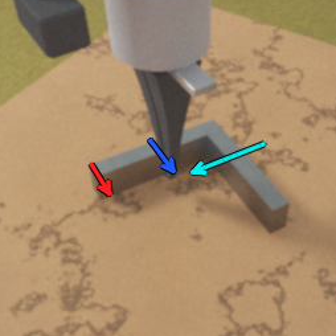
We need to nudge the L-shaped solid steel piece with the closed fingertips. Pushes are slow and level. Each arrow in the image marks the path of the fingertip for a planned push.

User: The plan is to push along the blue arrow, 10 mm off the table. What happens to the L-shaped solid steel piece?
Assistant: It slides, and turns counterclockwise by about 15° (seen from above).
